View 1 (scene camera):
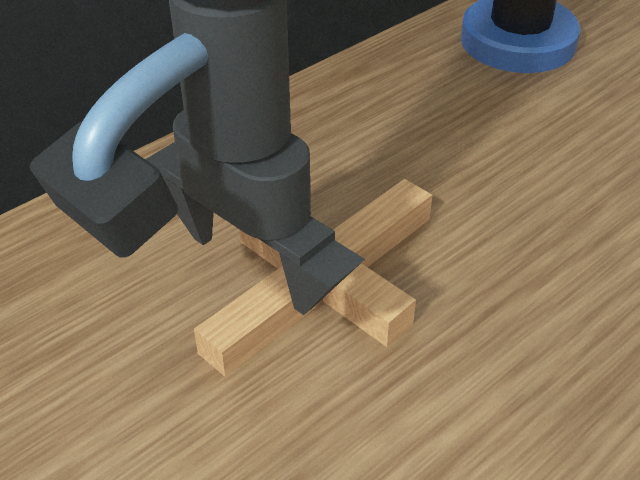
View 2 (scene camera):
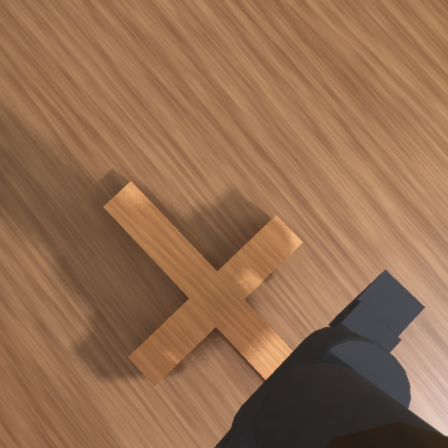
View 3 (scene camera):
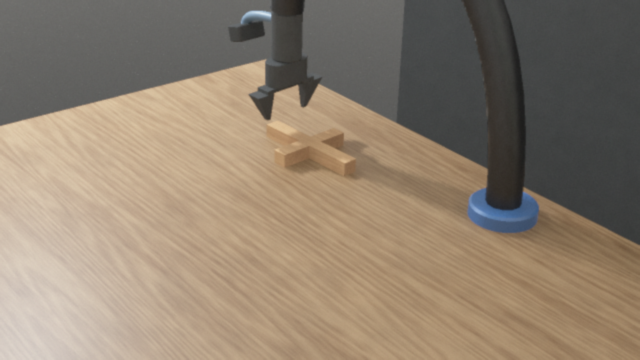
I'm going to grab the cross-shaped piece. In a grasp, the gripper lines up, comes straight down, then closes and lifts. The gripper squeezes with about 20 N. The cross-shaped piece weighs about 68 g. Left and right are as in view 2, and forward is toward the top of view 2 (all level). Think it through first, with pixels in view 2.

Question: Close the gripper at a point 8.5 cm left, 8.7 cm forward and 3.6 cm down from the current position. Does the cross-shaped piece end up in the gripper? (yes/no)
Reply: Open fingertips: (96, 251) and (174, 174)
Their height above the table: 1.0 cm
Way in: clear.
The fingers overlap it by 1.0 cm from their tips.
Width at the pads: 2.1 cm
Once gripped, the pads press on it head-on.
Weight: about 68 g
Center of mass: (216, 298), 7.0 cm horizontally from the middle of where it's gripped
The pads can hold that.
Answer: yes
